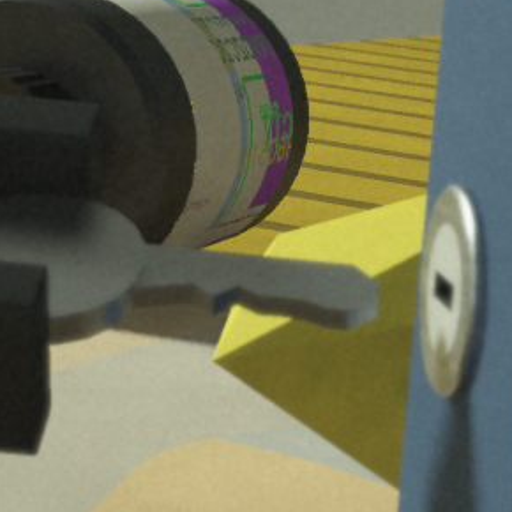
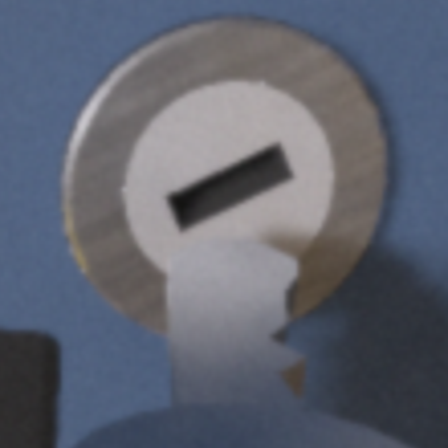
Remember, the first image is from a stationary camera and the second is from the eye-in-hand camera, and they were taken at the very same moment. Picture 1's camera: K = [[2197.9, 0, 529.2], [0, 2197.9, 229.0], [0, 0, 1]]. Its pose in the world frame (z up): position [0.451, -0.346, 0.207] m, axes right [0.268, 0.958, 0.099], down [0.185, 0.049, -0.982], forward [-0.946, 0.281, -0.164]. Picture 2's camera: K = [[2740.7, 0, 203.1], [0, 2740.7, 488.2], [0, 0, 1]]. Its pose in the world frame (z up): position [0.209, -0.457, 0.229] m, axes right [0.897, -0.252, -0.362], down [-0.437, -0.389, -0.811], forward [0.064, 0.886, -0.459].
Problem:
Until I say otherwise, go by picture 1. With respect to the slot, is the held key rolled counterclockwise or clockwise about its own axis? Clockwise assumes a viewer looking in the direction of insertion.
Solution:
clockwise
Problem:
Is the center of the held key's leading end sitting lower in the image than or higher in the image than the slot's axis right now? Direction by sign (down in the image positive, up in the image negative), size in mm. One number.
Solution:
1
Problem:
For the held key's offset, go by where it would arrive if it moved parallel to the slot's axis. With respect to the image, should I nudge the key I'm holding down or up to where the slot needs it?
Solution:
up
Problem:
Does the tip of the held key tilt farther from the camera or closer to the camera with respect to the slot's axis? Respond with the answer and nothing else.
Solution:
closer
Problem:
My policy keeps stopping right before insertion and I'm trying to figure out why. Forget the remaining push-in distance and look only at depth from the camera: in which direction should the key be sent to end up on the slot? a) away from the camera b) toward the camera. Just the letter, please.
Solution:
b
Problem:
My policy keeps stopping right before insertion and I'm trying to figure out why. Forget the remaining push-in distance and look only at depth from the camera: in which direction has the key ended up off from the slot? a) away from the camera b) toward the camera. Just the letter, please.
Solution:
a
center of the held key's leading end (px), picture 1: (378, 300)
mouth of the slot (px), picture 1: (444, 290)
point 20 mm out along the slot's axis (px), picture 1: (255, 282)
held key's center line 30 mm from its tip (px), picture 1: (93, 272)
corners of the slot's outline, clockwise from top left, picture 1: (436, 269), (454, 286), (452, 313), (433, 295)
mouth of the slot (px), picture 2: (229, 186)
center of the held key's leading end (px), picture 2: (232, 256)
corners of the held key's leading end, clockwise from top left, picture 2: (214, 236), (253, 239), (249, 276), (211, 274)
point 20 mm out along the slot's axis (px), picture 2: (317, 284)
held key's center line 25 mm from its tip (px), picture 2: (248, 435)
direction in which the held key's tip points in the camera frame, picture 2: [-0.03, -0.48, 0.88]
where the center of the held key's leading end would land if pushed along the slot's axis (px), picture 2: (207, 226)
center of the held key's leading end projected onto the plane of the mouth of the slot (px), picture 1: (437, 302)
